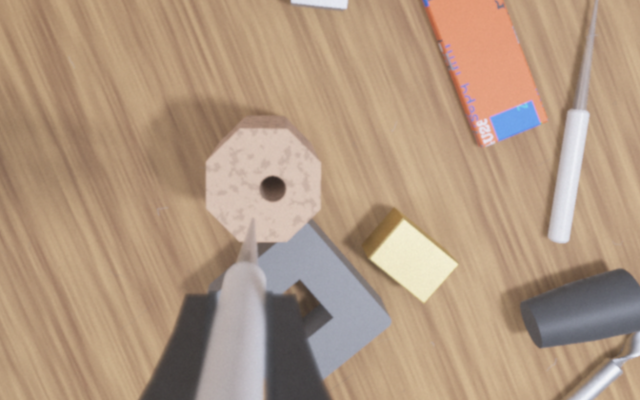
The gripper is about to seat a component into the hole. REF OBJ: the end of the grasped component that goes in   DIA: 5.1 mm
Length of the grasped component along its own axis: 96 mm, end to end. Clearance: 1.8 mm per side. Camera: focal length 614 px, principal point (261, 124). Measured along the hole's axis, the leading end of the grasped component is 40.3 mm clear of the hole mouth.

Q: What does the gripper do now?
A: Shift the component 0.0049 m to the right. Then guide it straight in.
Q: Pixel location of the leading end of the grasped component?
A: (253, 219)
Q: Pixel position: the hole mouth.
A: (272, 188)
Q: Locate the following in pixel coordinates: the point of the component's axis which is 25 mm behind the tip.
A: (249, 249)
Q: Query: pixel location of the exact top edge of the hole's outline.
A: (272, 175)
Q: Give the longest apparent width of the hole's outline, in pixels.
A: 27
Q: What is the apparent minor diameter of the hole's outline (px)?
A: 27
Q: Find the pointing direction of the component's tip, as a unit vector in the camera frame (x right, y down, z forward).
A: [0.02, -0.09, 1.00]
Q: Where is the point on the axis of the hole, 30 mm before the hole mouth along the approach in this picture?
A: (272, 211)
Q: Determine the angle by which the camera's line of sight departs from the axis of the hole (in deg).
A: 11
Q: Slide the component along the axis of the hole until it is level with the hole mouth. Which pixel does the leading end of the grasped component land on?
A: (257, 187)
